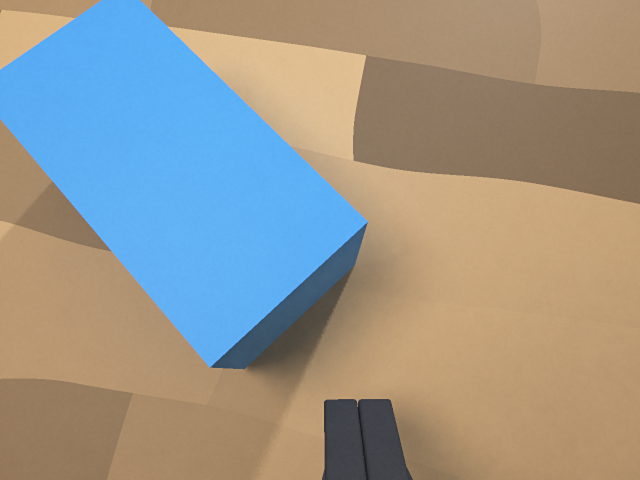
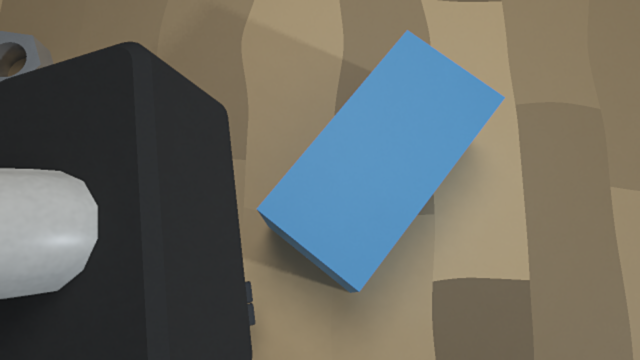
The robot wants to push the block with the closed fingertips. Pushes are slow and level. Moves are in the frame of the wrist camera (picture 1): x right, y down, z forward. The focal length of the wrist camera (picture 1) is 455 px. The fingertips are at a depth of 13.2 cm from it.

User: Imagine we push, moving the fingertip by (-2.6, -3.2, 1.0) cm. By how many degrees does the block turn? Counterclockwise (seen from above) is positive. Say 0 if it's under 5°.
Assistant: 0

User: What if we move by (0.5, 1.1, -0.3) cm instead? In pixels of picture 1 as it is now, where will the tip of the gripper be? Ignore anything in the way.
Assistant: (375, 452)

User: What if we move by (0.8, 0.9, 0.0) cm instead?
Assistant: (383, 442)
